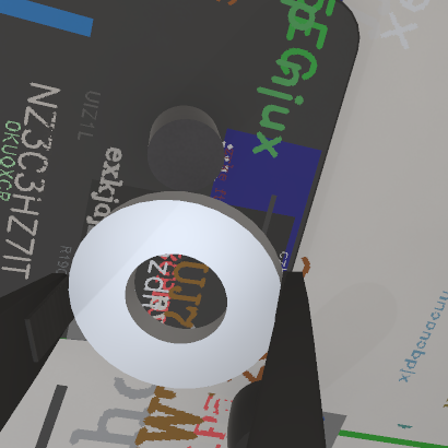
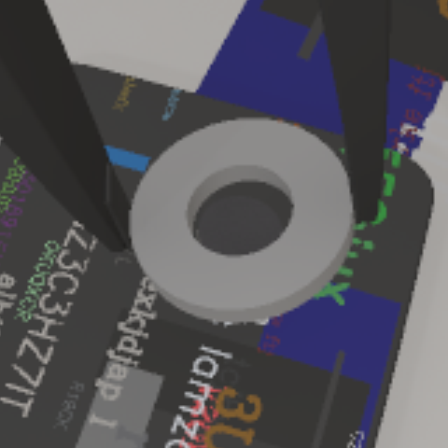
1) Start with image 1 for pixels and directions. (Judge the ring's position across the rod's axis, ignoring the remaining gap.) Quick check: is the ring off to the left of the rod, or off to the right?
It's off to the left.

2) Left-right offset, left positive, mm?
2.6 mm

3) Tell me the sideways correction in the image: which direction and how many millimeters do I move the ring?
Right, 2.6 mm

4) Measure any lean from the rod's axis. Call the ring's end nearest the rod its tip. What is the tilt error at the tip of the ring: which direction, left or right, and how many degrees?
Right, 16°

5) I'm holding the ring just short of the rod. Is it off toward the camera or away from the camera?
It's off away from the camera.
